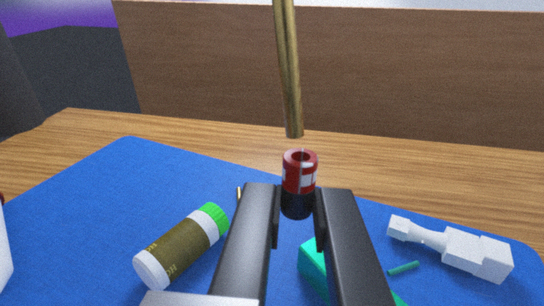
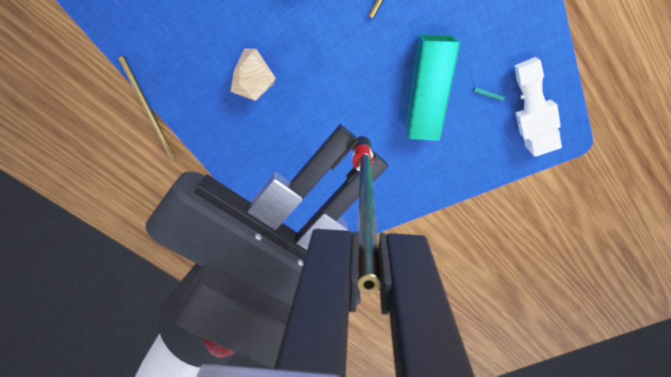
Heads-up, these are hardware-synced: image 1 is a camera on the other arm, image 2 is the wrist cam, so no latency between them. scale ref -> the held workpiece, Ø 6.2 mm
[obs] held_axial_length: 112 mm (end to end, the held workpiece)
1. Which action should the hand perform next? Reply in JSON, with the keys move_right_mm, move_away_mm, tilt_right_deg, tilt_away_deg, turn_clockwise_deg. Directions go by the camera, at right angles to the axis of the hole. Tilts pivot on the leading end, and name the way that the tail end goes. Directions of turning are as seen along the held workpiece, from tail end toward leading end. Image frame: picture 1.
{"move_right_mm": 2.4, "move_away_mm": -4.2, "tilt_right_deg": 9, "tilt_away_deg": -7, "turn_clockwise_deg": 0}
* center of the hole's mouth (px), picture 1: (300, 156)
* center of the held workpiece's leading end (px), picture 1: (295, 135)
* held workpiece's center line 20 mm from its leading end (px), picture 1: (289, 75)
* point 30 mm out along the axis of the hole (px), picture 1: (308, 65)
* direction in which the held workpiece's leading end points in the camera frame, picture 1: [0.12, 0.91, 0.40]
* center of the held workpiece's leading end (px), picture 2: (365, 159)
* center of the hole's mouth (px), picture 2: (362, 162)
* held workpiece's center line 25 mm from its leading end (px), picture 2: (365, 174)
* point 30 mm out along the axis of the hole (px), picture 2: (363, 190)
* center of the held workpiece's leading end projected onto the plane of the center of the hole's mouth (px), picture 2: (365, 155)
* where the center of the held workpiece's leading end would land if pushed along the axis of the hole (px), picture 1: (294, 149)

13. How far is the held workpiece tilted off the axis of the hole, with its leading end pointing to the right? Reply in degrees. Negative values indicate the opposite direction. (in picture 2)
0.5
